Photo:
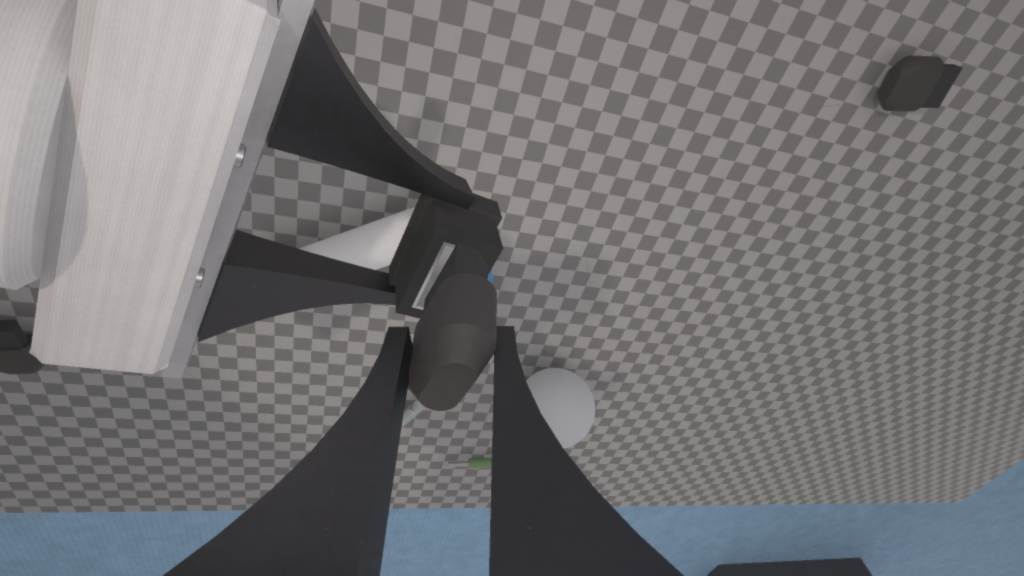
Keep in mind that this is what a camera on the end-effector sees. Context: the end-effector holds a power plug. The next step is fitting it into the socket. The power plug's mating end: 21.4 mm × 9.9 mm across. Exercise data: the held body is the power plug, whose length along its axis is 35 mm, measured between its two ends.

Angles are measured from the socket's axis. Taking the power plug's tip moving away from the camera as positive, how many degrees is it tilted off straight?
-3°

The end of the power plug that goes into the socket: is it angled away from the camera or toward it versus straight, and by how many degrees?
Toward the camera, 3°
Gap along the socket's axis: 8.7 mm
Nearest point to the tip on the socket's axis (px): (450,301)
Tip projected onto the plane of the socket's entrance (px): (455,258)
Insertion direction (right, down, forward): [-0.16, -0.63, 0.76]
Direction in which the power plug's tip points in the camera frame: [0.00, -0.68, 0.73]

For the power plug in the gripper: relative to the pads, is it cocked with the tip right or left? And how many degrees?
0°
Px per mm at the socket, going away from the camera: 2.8
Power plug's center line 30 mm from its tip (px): (448,371)
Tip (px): (458,278)

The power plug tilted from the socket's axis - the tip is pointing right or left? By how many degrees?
Right, 10°

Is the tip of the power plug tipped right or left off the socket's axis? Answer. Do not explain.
Right

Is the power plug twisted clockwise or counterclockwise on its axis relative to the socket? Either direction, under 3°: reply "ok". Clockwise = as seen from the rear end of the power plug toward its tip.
ok

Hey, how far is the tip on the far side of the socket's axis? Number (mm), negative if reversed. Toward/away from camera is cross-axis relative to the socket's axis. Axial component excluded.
-7.7

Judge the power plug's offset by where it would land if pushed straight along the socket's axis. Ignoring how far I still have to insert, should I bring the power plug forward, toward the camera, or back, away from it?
I should bring it back.
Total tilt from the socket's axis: 10°
